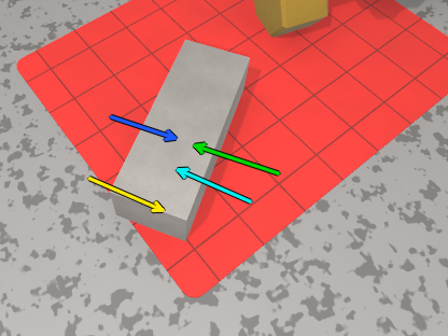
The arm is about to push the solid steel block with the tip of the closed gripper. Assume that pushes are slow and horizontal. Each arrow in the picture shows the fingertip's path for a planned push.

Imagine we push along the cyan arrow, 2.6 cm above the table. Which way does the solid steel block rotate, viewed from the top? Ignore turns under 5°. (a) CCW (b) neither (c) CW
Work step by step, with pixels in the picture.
The push goes from (250, 201) to (178, 169).
In the picture, it goes mostly left.
The center of mass is at (185, 133).
The push's line passes below the center of mass.
Pushing left, below the center of mass, turns it clockwise.
Answer: c
